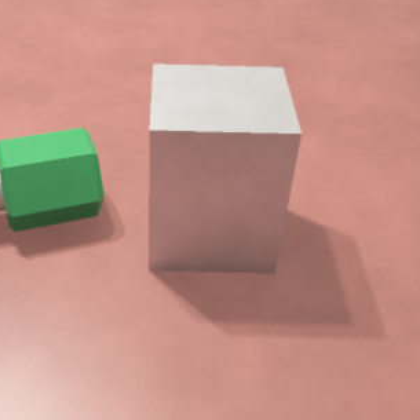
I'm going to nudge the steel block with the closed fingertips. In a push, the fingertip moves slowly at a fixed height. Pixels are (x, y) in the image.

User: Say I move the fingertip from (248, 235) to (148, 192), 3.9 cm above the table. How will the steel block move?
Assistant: It slides, and turns clockwise by about 25° (seen from above).
